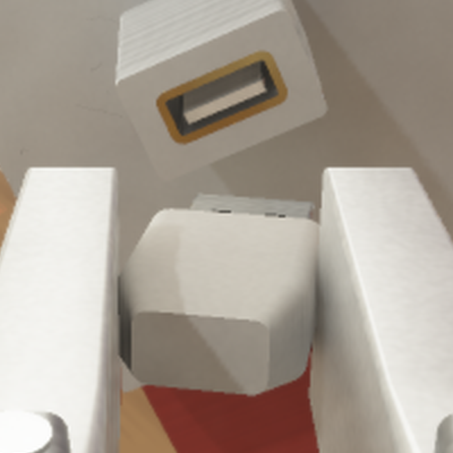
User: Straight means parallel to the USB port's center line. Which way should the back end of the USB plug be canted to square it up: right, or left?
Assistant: It should be canted right.
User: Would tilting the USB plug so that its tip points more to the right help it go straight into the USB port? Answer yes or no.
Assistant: no
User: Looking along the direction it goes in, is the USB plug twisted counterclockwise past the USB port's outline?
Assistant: No.
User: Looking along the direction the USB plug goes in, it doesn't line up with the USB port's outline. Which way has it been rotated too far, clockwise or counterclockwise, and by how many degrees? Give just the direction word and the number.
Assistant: clockwise 25
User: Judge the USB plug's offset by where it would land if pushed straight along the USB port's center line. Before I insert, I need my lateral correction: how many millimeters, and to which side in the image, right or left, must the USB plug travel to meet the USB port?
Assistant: 1.8 mm, left
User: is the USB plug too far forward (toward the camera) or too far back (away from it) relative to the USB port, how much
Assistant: too far back, 4.8 mm
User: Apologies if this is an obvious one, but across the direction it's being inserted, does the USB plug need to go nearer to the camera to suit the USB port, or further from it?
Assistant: nearer
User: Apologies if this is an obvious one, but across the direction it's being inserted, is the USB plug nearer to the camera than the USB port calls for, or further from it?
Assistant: further
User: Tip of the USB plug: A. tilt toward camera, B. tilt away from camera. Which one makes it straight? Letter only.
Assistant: A
